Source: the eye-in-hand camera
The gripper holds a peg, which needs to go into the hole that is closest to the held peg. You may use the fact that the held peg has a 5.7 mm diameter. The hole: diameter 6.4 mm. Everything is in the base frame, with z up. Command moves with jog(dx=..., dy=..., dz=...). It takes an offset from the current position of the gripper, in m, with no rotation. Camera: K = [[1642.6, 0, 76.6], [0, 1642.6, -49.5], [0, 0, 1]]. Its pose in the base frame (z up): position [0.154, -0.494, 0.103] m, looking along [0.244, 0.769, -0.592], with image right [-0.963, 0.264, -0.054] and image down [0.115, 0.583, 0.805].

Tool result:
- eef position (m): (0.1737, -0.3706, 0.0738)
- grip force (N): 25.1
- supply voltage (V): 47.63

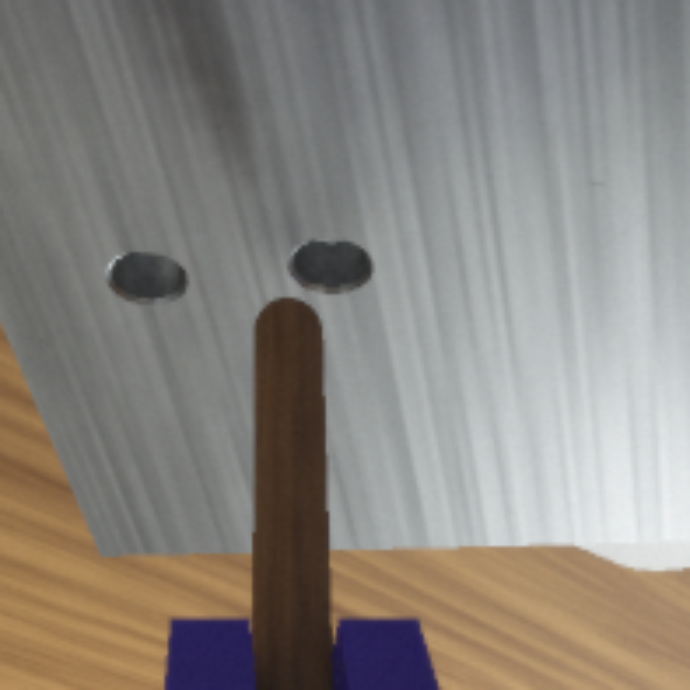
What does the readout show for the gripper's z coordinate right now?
0.0738
